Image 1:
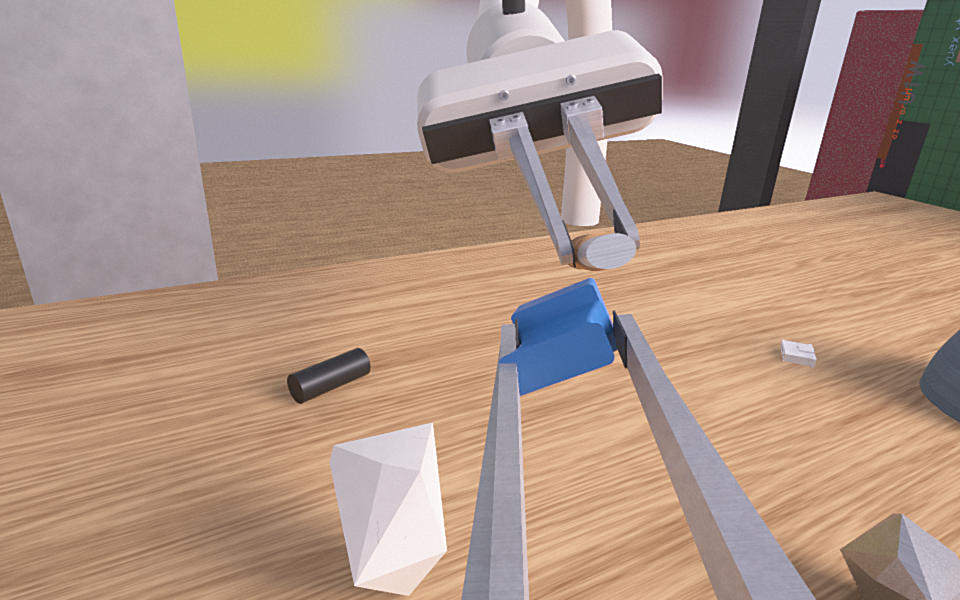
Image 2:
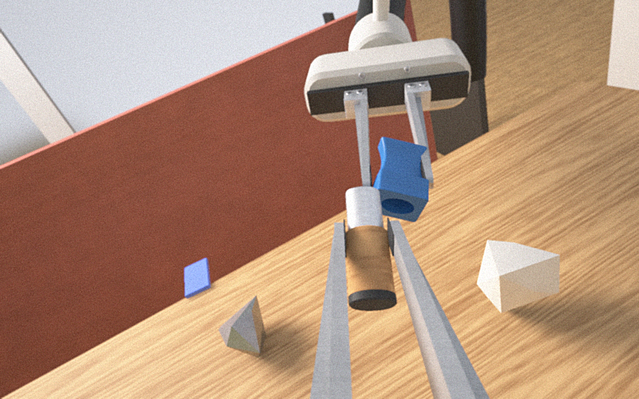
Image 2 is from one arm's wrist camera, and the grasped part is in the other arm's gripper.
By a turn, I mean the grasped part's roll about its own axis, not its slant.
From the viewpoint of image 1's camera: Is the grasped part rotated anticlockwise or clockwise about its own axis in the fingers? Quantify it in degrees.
18° anticlockwise
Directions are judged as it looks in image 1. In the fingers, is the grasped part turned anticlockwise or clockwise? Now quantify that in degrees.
18° anticlockwise
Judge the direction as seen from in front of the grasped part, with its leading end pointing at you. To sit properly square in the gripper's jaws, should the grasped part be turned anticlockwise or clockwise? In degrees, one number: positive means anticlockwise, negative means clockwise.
18
